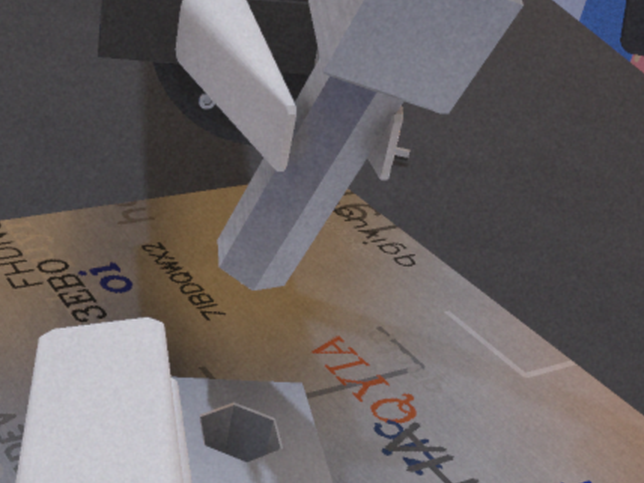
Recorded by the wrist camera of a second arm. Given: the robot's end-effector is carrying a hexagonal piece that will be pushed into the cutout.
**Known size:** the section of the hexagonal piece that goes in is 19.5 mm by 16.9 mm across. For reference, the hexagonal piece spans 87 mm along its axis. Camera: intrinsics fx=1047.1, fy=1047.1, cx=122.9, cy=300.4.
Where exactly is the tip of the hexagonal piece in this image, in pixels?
x=249, y=264
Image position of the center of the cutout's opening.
x=240, y=431
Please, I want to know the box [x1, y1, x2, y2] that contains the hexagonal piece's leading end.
[219, 239, 280, 289]
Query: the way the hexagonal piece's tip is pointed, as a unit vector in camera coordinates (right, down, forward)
[-0.34, 0.67, 0.67]
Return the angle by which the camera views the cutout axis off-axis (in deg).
51
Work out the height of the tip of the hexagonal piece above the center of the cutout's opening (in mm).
31.0
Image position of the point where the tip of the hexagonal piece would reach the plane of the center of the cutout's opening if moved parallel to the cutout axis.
x=229, y=366
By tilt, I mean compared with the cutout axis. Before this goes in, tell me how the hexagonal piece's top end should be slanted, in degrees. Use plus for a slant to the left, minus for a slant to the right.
+16°
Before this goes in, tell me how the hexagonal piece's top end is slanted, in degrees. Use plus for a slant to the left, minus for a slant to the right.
-16°
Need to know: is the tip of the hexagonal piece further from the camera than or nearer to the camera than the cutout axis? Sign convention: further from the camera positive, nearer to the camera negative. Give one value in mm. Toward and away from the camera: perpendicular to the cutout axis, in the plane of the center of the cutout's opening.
24.7
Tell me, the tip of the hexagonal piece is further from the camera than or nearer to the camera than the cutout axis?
further
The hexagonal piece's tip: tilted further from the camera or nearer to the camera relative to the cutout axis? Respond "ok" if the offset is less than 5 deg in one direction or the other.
further
